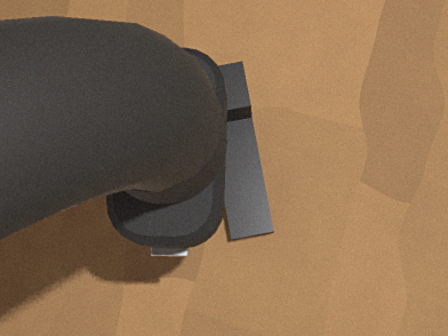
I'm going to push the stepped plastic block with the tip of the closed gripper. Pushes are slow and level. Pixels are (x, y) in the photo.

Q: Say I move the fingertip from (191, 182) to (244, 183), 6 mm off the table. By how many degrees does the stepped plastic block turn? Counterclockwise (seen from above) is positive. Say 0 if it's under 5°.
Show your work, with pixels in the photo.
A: In the photo, it goes mostly right.
The center of mass is at (233, 133).
The push's line passes below the center of mass.
Pushing right, below the center of mass, turns it counterclockwise.
Answer: 22
